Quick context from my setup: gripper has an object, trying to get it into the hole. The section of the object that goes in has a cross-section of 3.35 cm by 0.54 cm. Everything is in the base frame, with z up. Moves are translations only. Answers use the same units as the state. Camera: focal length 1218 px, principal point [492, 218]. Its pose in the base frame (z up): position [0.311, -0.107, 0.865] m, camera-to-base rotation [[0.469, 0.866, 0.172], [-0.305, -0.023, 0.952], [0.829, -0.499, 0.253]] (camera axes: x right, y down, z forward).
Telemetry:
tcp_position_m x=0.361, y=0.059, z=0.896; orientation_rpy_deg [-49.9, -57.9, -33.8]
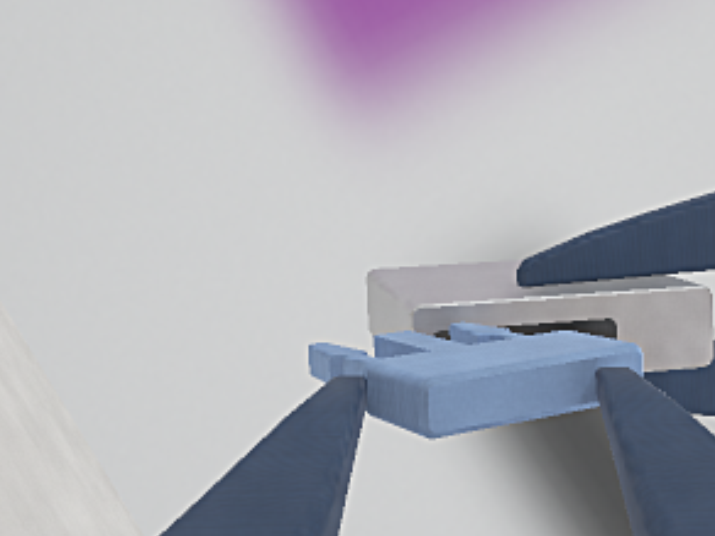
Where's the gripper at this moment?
x=0.361, y=0.059, z=0.896
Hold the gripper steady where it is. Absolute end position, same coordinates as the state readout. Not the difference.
x=0.361, y=0.059, z=0.896
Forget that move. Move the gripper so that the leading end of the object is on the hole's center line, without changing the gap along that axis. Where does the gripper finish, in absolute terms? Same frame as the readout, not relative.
x=0.375, y=0.057, z=0.918
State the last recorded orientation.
[-49.9, -57.9, -33.8]
